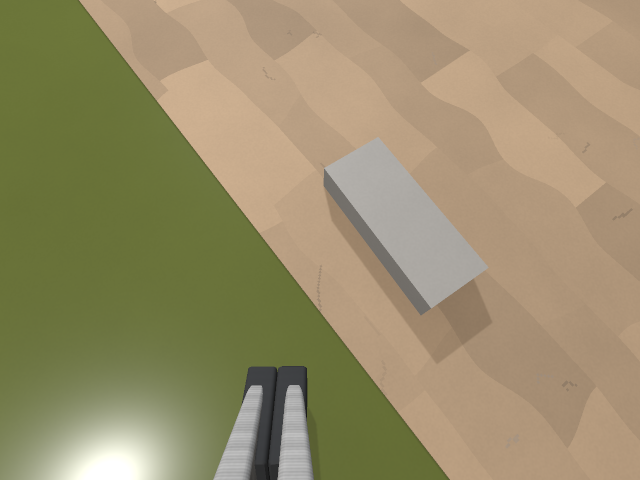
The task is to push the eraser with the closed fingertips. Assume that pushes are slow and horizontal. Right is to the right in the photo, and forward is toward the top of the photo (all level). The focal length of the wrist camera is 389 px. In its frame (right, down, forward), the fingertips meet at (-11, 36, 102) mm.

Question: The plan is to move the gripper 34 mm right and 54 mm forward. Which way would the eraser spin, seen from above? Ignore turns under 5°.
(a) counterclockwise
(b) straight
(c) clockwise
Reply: c

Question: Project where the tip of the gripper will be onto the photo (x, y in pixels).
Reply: (396, 193)

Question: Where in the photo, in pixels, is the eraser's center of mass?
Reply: (398, 223)

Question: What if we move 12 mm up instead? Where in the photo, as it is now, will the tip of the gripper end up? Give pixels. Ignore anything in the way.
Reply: (273, 378)
